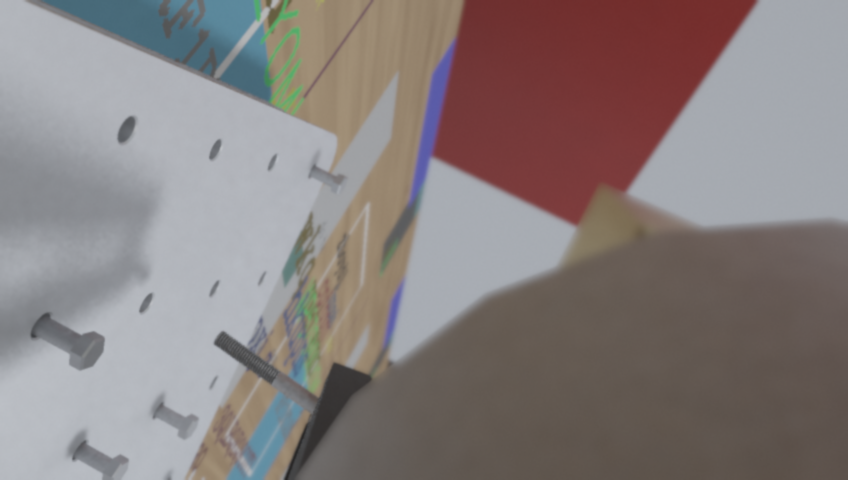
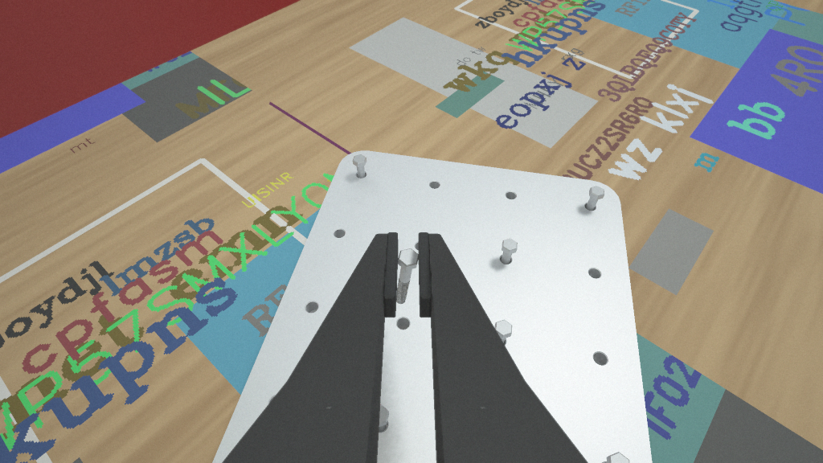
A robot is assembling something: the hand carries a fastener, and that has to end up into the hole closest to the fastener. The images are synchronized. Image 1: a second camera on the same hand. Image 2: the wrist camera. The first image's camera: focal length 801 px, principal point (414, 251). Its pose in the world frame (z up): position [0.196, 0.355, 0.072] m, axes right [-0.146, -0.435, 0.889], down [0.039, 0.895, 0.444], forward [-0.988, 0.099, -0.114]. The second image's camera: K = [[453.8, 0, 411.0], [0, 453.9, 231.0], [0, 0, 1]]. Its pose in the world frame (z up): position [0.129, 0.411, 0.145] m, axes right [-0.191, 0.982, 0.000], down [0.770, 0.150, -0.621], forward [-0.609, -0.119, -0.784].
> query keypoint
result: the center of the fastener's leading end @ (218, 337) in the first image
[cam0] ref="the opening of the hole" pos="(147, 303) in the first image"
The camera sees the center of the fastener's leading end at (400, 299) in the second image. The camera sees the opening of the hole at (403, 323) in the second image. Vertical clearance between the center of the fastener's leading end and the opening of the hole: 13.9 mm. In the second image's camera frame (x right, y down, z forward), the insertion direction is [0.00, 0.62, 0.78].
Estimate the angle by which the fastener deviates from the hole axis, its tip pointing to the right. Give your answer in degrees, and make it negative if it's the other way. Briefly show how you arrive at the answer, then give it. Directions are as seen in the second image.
Tip at (400, 299)
20 mm back along its center line: (407, 262)
If it were straight, that would be at (399, 258)
The difference has a component of 8.4 px to the right
At about 4.09 px/mm, that's 8.4 / 4.09 = 2.1 mm
Its tail end leans asin(2.1 / 20) = 6° that way, so its tip points to the left
=> -6
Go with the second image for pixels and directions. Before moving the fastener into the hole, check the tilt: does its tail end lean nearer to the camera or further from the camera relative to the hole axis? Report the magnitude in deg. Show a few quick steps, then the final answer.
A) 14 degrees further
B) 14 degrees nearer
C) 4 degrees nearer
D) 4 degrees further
Tip at (400, 299)
20 mm back along its center line: (407, 262)
If it were straight, that would be at (399, 258)
The difference has a component of 4.5 px nearer to the camera
At about 3.37 px/mm, that's 4.5 / 3.37 = 1.3 mm
Its tail end leans asin(1.3 / 20) = 4° that way, so its tip points further from the camera
=> C
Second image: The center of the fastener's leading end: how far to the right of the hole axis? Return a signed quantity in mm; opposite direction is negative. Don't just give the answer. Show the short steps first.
Tip at (400, 299), hole at (403, 323)
Gap along the axis ≈ 13.9 mm
Pushed straight in, it lands at (401, 322)
Its miss has a component of 1.7 px to the left
Scale that way ≈ 3.3 px/mm
Offset = 1.7 / 3.3 = 0.5 mm
=> -0.5
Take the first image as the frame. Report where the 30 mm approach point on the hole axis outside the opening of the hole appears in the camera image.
(299, 384)
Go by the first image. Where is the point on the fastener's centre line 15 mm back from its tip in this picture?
(289, 387)
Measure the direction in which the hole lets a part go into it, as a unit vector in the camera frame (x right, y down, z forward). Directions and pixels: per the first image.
[-0.89, -0.44, 0.11]
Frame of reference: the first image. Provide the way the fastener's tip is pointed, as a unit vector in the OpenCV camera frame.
[-0.83, -0.55, 0.14]
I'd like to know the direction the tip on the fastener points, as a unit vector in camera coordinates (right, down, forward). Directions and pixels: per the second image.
[-0.11, 0.57, 0.82]
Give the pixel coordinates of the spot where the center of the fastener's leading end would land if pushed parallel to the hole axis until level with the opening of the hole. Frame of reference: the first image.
(148, 300)
